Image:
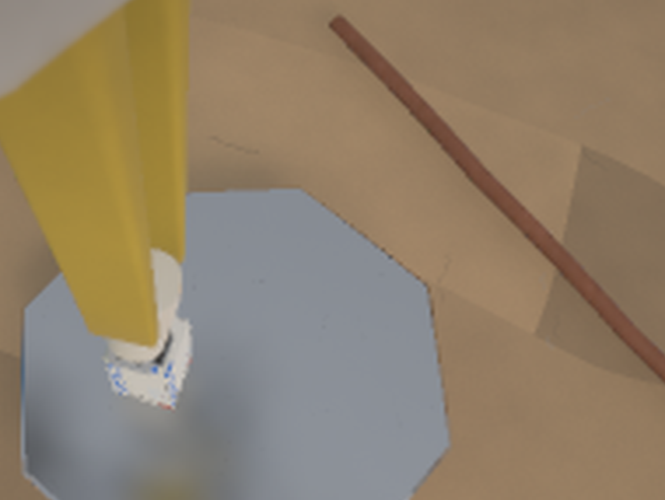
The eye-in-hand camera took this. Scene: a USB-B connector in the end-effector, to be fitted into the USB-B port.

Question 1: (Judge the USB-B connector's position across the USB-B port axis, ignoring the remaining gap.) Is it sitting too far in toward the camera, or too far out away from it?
Too far in toward the camera
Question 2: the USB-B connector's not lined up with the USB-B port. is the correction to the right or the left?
to the right
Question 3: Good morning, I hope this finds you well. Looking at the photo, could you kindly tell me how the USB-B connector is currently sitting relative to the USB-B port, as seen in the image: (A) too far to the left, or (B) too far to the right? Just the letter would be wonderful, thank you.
A
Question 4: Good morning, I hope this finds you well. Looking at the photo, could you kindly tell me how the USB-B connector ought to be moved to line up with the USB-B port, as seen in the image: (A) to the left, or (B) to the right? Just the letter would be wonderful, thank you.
B
